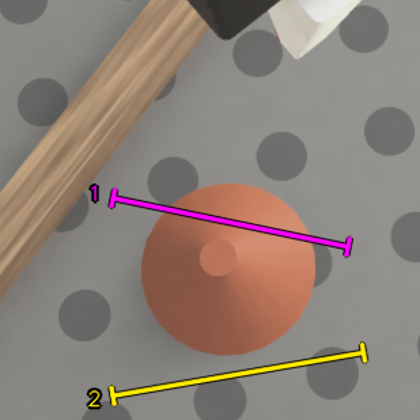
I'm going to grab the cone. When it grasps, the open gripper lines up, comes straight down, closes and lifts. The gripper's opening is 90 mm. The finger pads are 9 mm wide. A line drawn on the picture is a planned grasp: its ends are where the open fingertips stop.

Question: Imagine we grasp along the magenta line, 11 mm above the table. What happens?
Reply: It slips out of the fingers as they lift.
